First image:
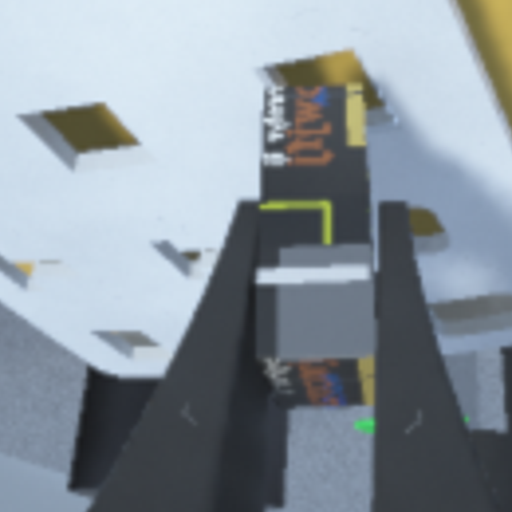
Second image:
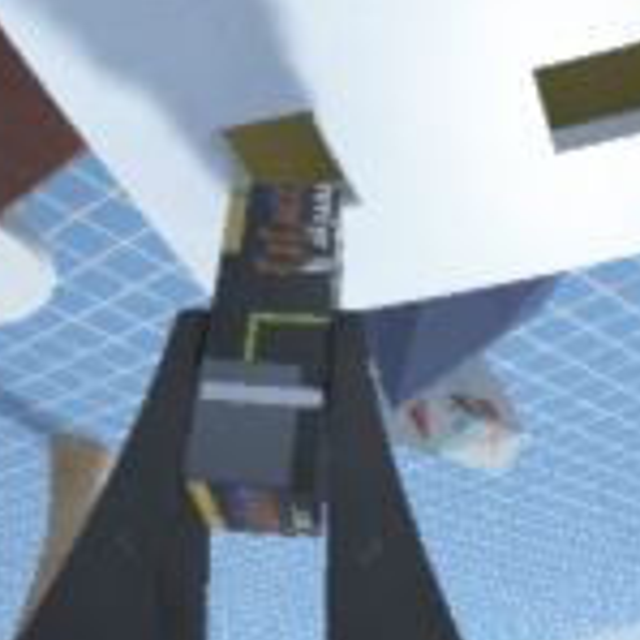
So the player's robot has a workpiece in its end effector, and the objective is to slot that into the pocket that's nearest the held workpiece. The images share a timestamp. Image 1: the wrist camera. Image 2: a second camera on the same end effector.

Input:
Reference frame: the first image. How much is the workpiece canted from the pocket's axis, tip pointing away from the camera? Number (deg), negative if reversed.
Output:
1.3

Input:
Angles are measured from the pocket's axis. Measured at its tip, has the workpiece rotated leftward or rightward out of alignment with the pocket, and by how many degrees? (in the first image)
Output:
Leftward, 3.5°

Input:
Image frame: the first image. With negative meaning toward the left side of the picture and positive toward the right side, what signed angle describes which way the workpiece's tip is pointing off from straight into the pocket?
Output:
-3.5°

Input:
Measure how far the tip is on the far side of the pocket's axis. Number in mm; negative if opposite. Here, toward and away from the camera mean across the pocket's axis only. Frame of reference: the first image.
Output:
-3.1

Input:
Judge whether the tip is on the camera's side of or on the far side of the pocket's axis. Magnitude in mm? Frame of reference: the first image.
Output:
Camera's side, 3.1 mm

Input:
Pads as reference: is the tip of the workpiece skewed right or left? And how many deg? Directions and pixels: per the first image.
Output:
Left, 3.6°

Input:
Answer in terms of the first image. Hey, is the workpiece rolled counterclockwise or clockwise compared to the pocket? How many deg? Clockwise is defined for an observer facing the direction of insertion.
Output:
Clockwise, 16.9°

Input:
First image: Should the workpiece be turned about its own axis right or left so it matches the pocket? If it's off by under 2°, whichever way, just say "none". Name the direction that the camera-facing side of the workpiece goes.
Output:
Left
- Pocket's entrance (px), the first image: x=329, y=100
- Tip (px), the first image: x=318, y=123
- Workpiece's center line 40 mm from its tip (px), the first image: x=323, y=374
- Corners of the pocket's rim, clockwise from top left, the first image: x=260, y=71, x=351, y=52, x=394, y=126, x=310, y=141
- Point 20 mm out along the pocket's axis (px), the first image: x=323, y=209
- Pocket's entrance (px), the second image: x=283, y=171
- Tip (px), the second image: x=290, y=224
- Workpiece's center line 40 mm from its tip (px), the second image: x=258, y=500
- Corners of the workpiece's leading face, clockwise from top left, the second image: x=236, y=182, x=336, y=186, x=341, y=262, x=250, y=257
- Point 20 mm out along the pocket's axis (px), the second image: x=276, y=293
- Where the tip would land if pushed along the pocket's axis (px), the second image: x=292, y=185
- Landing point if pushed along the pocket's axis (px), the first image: x=321, y=87
